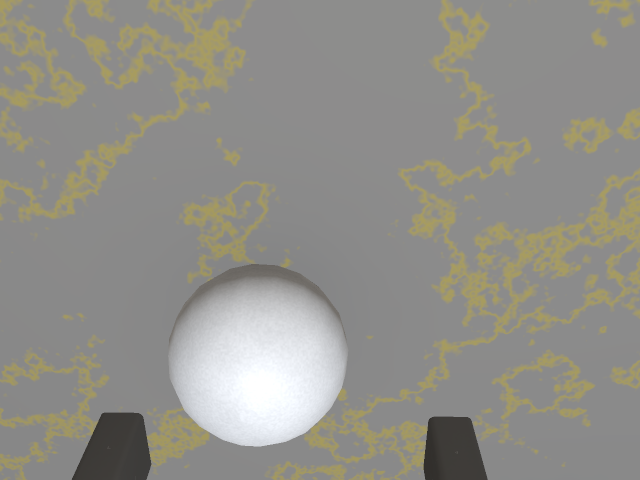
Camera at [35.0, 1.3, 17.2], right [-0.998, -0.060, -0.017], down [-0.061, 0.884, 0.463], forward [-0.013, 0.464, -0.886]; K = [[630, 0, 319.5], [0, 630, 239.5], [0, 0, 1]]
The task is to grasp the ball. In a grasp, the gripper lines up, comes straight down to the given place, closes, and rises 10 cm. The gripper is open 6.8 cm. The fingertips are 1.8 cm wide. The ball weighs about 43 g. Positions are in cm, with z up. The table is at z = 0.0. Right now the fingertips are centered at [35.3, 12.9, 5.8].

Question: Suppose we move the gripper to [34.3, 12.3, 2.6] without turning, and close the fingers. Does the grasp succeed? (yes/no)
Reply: no

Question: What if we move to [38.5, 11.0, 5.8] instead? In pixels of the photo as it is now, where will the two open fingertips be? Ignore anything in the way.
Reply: [2, 371] and [295, 375]

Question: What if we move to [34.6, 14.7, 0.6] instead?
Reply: [212, 364] and [416, 367]
